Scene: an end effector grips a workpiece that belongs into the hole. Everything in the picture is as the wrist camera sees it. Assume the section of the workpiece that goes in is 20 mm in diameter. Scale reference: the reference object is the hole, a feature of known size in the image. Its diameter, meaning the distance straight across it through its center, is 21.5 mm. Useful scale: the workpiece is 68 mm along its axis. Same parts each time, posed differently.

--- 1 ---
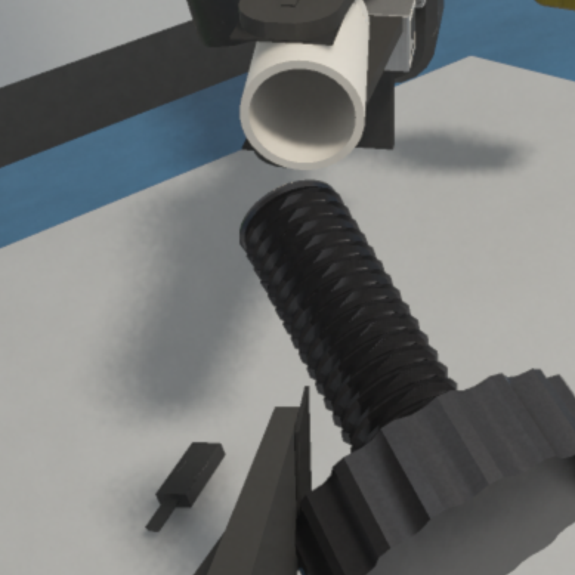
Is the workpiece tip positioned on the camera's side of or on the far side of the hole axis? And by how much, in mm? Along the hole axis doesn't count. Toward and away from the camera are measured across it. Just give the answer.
4.2 mm to the far side

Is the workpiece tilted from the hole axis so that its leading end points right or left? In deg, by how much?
30° left

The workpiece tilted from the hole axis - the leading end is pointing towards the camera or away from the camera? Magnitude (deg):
12° towards
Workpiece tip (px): [288, 216]
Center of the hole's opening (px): [302, 117]

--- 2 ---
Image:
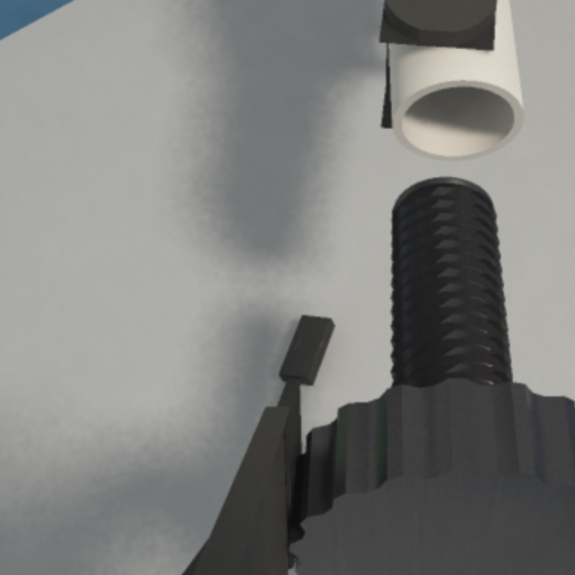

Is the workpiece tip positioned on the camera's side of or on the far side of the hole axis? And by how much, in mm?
6.6 mm to the far side

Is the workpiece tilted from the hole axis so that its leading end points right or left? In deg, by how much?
1° right

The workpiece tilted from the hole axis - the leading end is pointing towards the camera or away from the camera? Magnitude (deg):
12° away
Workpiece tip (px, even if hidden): [443, 211]
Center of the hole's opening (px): [458, 122]

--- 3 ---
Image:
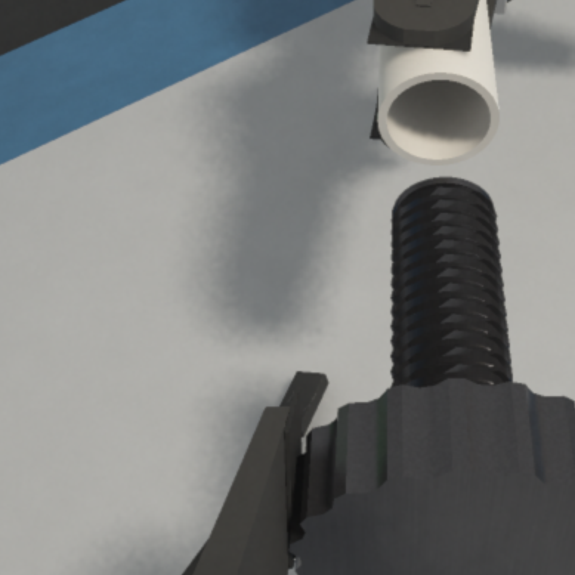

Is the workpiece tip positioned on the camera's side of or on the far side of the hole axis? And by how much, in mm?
0.0 mm

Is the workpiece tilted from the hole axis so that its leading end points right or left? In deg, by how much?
0°

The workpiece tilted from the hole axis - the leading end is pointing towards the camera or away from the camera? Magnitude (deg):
0°
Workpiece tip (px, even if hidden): [443, 211]
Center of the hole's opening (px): [438, 121]

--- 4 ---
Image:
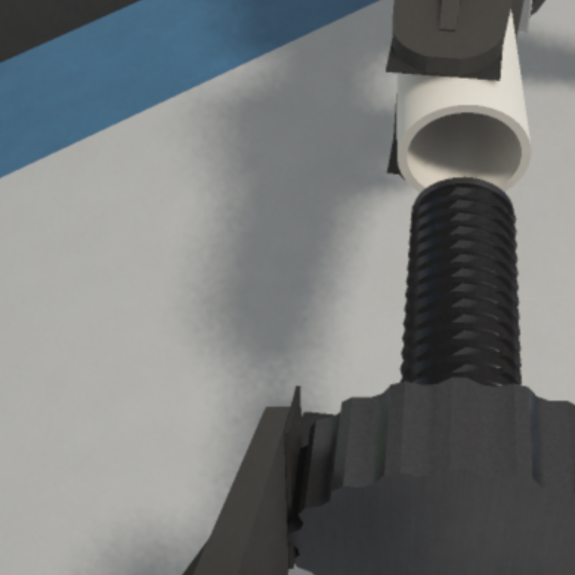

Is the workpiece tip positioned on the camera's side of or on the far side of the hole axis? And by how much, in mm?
7.6 mm to the far side

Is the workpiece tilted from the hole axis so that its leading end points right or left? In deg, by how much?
3° right

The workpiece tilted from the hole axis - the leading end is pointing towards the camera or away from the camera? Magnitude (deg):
0°
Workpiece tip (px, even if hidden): [463, 212]
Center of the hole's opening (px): [464, 156]

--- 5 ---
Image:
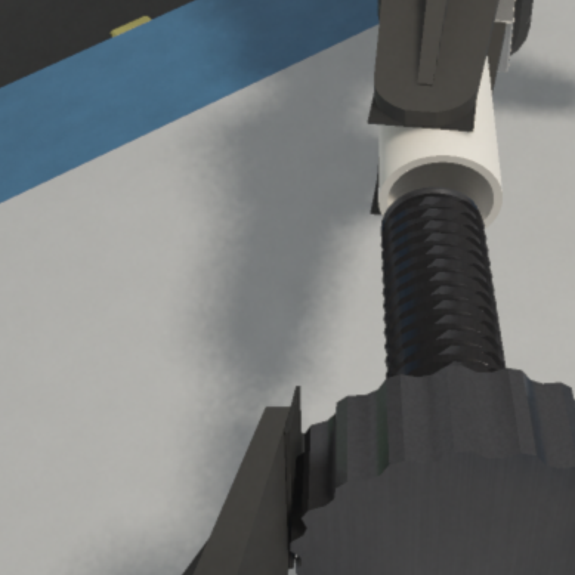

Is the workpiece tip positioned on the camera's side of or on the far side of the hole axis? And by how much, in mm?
4.9 mm to the camera's side

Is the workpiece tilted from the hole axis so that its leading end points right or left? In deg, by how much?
2° left

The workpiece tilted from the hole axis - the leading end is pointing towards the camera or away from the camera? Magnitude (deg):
3° away
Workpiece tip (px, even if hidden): [431, 223]
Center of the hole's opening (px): [440, 201]

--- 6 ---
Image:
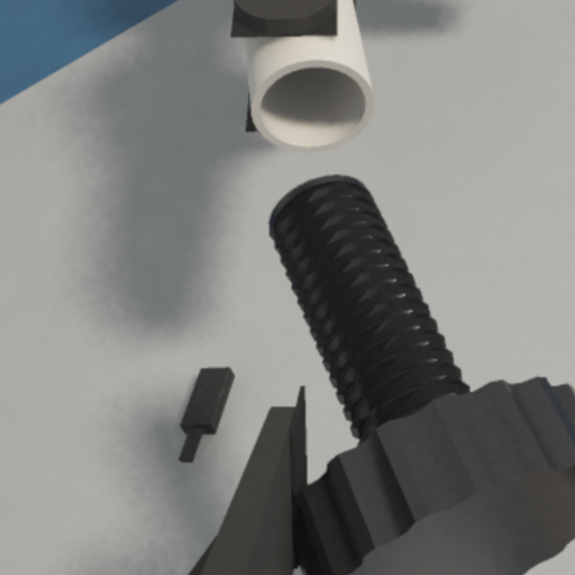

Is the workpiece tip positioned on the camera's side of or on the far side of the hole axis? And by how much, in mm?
3.1 mm to the camera's side

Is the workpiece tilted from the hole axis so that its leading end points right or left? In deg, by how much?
13° left

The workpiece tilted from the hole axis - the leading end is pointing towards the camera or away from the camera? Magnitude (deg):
4° towards
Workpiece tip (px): [318, 210]
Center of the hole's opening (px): [313, 108]

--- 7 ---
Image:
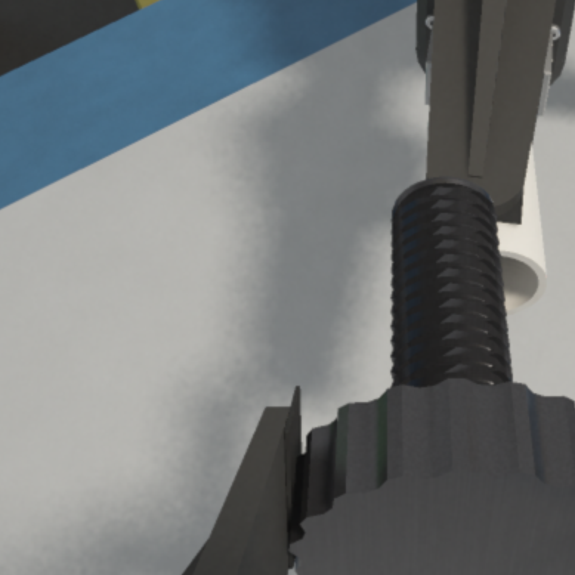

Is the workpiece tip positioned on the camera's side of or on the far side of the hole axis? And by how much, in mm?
29.7 mm to the camera's side

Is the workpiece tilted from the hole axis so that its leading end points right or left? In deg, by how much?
1° left

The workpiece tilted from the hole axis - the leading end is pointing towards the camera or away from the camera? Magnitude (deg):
4° away
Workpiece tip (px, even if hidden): [443, 211]
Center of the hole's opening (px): [488, 285]

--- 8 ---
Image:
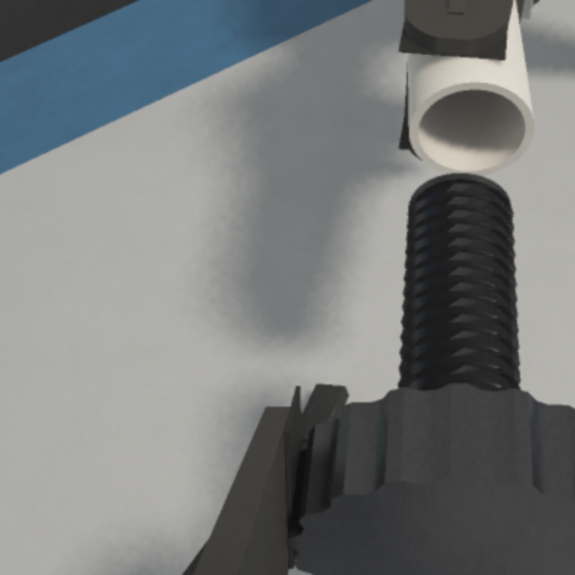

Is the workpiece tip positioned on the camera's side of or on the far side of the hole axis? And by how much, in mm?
0.7 mm to the far side

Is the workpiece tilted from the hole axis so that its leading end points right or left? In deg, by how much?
3° right

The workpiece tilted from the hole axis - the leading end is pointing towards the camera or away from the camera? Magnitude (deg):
1° towards
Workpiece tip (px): [460, 207]
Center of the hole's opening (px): [471, 131]
